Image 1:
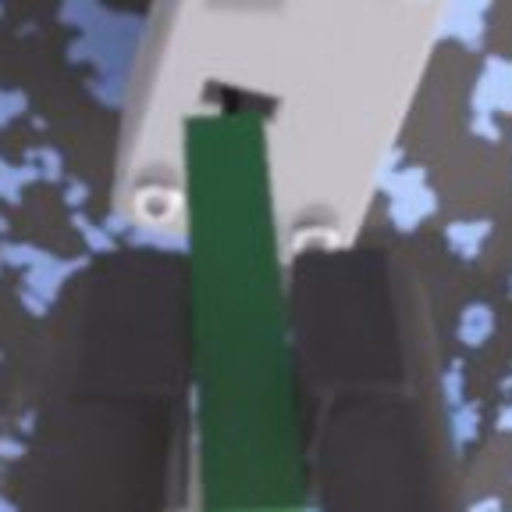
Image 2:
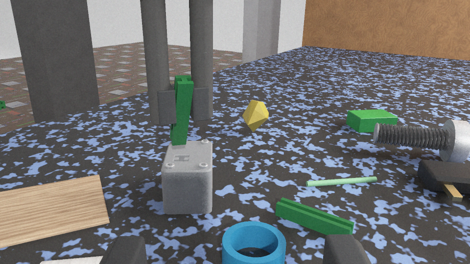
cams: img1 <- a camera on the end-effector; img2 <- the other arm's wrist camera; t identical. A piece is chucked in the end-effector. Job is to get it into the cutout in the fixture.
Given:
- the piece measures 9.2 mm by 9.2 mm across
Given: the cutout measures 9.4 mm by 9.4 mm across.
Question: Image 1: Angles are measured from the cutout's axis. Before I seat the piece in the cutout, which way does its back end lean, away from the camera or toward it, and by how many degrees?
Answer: Away from the camera, by 21 degrees.
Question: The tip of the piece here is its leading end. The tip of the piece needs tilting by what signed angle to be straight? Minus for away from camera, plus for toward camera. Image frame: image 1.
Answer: -21°
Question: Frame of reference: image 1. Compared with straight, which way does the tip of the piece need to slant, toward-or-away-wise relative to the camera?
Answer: Away from the camera
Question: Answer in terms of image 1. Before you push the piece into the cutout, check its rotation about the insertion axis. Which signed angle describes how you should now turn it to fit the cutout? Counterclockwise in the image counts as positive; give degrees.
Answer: -18°
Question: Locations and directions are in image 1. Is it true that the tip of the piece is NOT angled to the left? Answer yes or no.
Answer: no
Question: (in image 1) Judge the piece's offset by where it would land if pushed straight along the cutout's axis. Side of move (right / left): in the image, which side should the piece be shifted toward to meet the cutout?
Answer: Right
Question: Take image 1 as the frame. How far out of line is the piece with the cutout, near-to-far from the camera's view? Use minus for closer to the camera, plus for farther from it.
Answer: -3.6 mm
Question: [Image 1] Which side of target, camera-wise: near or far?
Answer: Near.
